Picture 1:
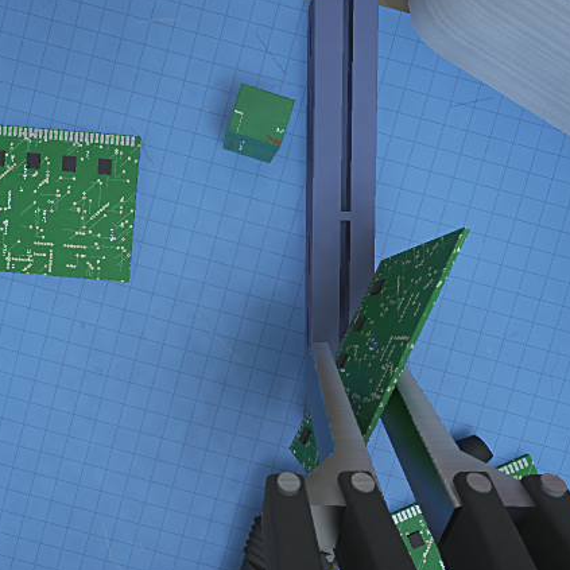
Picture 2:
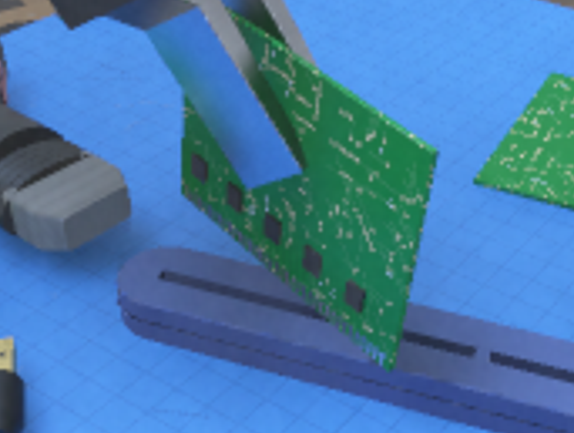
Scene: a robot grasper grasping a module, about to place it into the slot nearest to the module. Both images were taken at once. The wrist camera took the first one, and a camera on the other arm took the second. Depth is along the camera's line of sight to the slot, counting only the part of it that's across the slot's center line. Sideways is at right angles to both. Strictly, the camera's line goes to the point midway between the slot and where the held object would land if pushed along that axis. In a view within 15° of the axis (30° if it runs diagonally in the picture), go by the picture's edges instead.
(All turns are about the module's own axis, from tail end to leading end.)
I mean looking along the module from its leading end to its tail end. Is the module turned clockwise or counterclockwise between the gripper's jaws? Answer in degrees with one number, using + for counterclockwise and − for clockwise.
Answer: 27
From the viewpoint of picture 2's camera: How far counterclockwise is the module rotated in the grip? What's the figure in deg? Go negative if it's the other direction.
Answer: -27
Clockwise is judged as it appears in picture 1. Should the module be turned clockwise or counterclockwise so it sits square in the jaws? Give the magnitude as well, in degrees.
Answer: 27° counterclockwise
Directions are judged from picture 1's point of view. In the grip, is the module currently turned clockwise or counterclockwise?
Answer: clockwise
